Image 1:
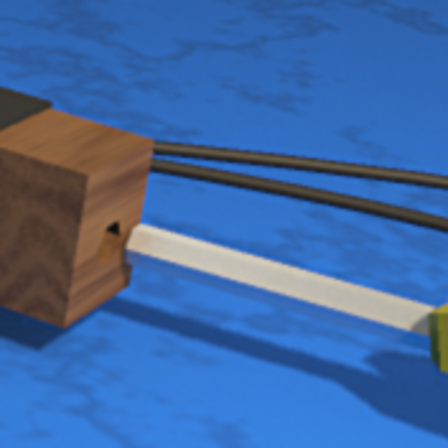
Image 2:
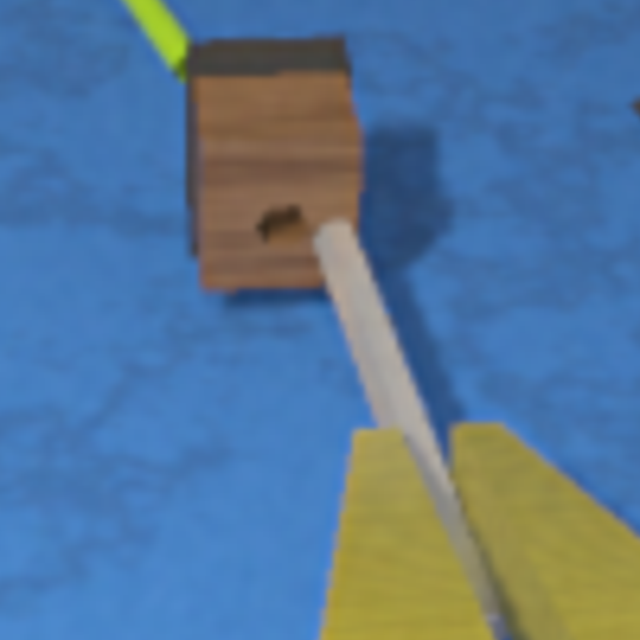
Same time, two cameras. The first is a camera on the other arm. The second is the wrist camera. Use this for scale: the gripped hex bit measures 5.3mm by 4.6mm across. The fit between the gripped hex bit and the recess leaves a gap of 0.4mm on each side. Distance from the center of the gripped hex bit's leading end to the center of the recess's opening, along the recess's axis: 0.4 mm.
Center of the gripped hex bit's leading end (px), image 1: (131, 242)
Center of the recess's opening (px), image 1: (109, 243)
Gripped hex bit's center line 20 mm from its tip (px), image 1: (283, 286)
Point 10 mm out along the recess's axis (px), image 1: (182, 267)
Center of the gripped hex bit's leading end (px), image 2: (335, 237)
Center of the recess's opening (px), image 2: (283, 226)
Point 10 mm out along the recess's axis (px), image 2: (290, 276)
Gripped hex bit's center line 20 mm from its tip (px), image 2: (373, 341)
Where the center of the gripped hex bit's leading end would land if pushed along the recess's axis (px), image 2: (334, 235)
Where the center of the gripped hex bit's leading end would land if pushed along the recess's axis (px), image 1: (128, 241)

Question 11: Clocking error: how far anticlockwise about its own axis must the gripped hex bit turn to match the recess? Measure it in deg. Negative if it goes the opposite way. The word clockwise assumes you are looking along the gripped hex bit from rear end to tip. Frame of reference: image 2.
3

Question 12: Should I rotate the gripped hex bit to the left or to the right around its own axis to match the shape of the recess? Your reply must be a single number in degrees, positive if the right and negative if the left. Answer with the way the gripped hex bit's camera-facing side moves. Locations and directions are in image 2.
-3

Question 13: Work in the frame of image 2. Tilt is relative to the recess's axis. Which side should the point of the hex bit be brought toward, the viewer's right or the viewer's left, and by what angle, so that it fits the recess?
The viewer's right, 5°

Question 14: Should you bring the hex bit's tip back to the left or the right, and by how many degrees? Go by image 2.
The right, 5°

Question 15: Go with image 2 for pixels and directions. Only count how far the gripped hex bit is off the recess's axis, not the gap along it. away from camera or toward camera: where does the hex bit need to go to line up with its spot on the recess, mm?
toward camera, 3 mm

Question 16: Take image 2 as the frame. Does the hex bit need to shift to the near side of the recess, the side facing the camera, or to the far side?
near

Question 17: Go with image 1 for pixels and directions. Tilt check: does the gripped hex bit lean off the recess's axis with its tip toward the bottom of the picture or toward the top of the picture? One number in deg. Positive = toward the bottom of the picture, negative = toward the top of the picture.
2

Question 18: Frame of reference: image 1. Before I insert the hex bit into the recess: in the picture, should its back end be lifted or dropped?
Dropped

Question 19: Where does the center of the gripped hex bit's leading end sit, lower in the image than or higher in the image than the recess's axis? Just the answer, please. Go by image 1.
Higher

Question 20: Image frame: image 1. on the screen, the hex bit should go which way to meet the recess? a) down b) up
a
